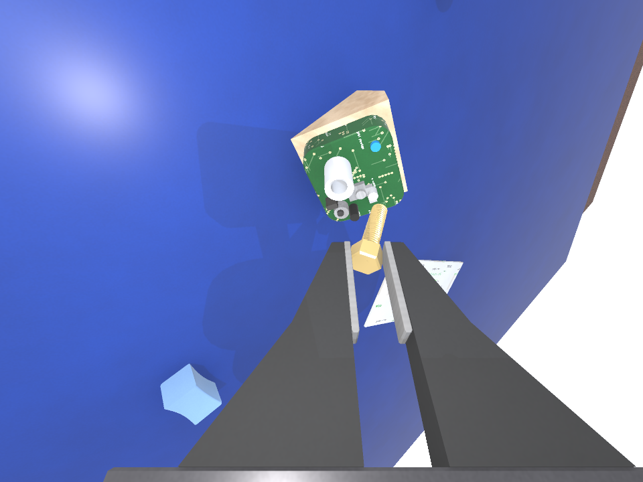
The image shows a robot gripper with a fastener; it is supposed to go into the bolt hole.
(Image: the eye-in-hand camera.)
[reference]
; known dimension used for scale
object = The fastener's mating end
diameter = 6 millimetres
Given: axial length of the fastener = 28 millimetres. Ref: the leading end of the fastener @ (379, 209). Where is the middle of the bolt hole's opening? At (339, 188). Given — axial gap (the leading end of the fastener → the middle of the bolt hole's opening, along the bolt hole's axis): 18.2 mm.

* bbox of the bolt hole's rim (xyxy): [330, 181, 347, 195]
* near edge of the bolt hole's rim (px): (337, 181)
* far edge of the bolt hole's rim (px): (340, 195)
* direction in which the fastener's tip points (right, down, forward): [0.32, -0.69, 0.65]
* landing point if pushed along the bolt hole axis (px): (373, 182)
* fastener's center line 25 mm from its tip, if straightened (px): (391, 260)
